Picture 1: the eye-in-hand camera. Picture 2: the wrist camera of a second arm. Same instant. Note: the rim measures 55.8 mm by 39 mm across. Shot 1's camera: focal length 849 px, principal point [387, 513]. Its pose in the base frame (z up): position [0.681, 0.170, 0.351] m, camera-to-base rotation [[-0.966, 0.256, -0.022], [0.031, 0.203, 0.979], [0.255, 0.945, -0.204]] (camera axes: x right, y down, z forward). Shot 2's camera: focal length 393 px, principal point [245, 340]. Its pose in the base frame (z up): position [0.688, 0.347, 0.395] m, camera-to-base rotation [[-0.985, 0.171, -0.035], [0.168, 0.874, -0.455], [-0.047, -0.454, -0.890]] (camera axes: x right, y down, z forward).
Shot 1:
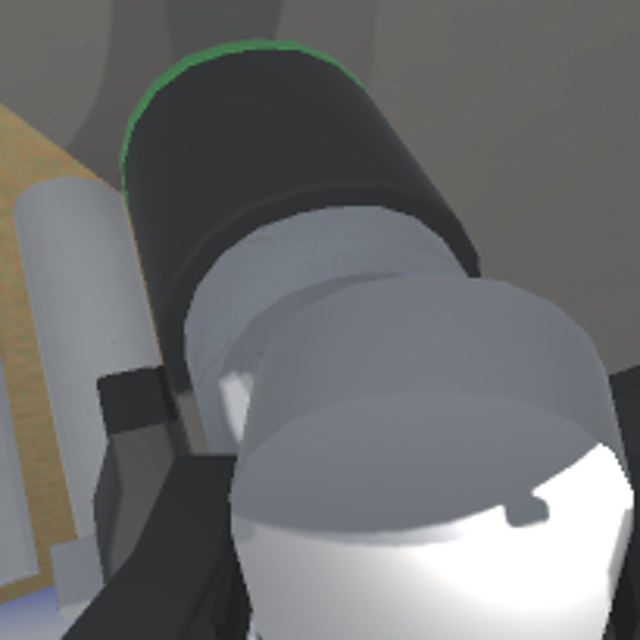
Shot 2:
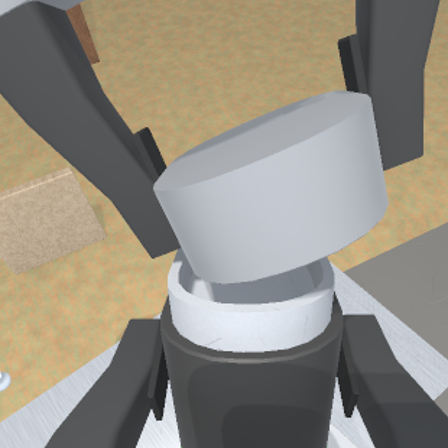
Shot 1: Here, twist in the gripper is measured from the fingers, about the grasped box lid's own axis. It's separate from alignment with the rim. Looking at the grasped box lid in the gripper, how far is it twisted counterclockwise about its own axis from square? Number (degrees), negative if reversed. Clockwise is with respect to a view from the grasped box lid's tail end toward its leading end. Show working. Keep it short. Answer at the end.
Across its leading end, its midline runs from [266, 472] to [594, 470]
Square in the fingers, that would run from [266, 472] to [594, 470]
So it's rolled about 0°
Answer: 0
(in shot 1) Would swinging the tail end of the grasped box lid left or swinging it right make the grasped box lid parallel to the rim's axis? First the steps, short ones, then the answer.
Leading end at [429, 471]
10 mm back along its center line: [429, 529]
If it were straight, that would be at [455, 525]
The difference has a component of 25.6 px left
At about 8.02 px/mm, that's 25.6 / 8.02 = 3.2 mm
Its tail end leans asin(3.2 / 10) = 19° that way, so its leading end points right
Answer: right
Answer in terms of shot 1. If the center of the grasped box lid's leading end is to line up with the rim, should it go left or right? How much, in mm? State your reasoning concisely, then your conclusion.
Leading end at [429, 471], rim at [353, 431]
Gap along the axis ≈ 10.1 mm
Pushed straight on, it lands at [405, 422]
Its miss has a component of 50.9 px right
Scale that way ≈ 7.2 px/mm
Offset = 50.9 / 7.2 = 7.1 mm
Answer: left, 7.1 mm
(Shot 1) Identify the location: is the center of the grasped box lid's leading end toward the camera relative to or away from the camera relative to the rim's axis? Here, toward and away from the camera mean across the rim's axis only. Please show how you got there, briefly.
Shot 1: leading end at [429, 471], rim at [353, 431]
Shot 2: leading end at [280, 217], rim at [250, 257]
Let g be the gap along the axis, d the offset away from shot 1's camera, and s the offset to the right in shot 1
s ≈ 7.1 mm
In shot 1 it looks 8.7 mm out along the axis: 0.7 g + 0.71 d - 0.03 s = 8.7
In shot 2 it looks 9.1 mm out along the axis: 0.92 g - 0.37 d + 0.11 s = 9.1
Solving: g = 10.1 mm, d = 2.6 mm
Answer: away
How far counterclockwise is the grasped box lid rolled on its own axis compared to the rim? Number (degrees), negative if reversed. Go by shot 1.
1
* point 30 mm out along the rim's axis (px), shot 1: [425, 600]
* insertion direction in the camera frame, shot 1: [-0.30, -0.71, 0.63]
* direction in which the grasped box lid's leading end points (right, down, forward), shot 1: [0.03, -0.75, 0.66]
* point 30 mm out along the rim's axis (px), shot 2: [247, 123]
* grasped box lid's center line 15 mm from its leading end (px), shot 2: [259, 153]
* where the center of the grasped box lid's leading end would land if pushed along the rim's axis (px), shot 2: [279, 257]
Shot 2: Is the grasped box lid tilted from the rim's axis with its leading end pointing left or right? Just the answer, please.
right
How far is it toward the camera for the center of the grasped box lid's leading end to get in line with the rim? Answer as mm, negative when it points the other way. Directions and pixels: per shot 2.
-0.2
